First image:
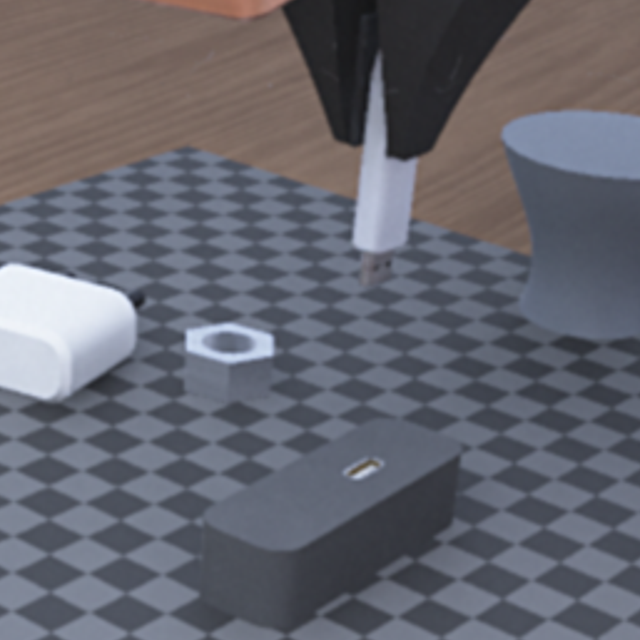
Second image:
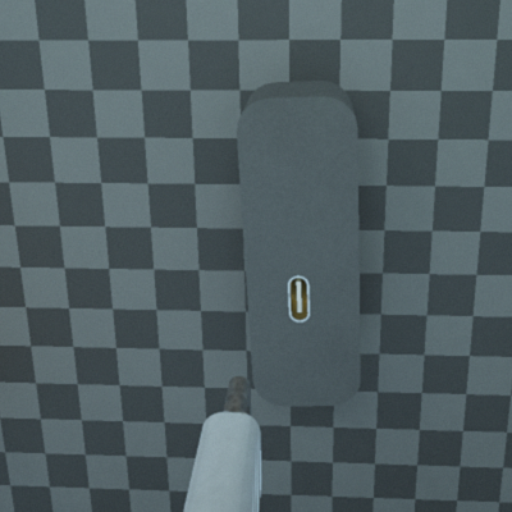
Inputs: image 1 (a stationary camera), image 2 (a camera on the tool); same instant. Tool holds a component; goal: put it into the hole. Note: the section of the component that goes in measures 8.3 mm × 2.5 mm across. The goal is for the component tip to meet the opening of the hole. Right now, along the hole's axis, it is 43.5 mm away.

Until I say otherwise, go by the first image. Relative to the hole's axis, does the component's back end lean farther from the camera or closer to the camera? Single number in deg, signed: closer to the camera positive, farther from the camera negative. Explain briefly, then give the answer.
Tip at [374, 281]
20 mm back along its center line: [388, 173]
If it were straight, that would be at [385, 174]
The difference has a component of 1.2 px farther from the camera
At about 1.85 px/mm, that's 1.2 / 1.85 = 0.6 mm
Its back end leans asin(0.6 / 20) = 2° that way, so its tip points closer to the camera
Answer: -2
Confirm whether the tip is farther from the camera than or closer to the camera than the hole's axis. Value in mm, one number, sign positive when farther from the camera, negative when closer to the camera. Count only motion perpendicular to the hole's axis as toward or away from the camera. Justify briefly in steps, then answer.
The first image: tip at [374, 281], hole at [363, 468]
The second image: tip at [240, 404], hole at [299, 299]
Let g be the gap along the axis, d the offset away from the first image's camera, and s the offset to the right in the first image
s ≈ -1.4 mm
In the first image it looks 33.3 mm out along the axis: 0.89 g + 0.45 d = 33.3
In the second image it looks -6.3 mm across the axis (right is positive): 0.59 d - 0.81 s = -6.3
Solving: g = 43.8 mm, d = -12.6 mm
Answer: -12.6
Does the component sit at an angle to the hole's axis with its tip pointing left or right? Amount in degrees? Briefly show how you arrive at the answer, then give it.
Tip at [374, 281]
20 mm back along its center line: [388, 173]
If it were straight, that would be at [385, 174]
The difference has a component of 2.7 px right
At about 5.79 px/mm, that's 2.7 / 5.79 = 0.5 mm
Its back end leans asin(0.5 / 20) = 1° that way, so its tip points left
Answer: 1 degree left
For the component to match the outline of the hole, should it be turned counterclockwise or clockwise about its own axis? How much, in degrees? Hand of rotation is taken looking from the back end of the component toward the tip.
2 degrees counterclockwise
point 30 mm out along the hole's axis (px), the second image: [294, 407]
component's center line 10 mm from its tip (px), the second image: [229, 474]
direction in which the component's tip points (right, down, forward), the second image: [0.05, -0.31, 0.95]
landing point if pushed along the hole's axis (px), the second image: [267, 245]
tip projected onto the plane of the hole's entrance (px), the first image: [353, 497]
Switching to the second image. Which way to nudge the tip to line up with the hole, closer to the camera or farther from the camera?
farther
